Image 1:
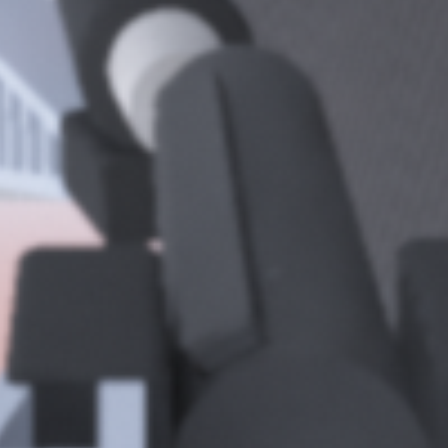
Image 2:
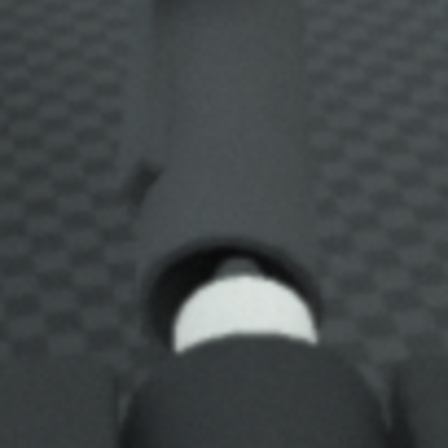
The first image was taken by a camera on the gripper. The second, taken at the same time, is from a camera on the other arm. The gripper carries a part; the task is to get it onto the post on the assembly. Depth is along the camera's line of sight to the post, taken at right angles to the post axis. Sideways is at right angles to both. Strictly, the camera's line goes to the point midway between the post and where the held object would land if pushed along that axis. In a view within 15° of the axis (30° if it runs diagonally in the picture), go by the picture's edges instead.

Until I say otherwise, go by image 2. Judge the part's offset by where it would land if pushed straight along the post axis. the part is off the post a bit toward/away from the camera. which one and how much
away, 3.8 mm

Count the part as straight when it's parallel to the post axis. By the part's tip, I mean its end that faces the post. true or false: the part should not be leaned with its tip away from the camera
true

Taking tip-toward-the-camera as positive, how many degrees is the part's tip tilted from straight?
-6 degrees

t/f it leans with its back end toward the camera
true

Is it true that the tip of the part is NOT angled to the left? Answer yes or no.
no

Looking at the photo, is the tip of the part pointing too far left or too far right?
It's pointing too far left.

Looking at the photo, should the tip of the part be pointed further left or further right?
It should be pointed further right.

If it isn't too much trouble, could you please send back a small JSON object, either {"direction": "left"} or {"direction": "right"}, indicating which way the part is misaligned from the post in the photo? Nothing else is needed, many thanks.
{"direction": "left"}
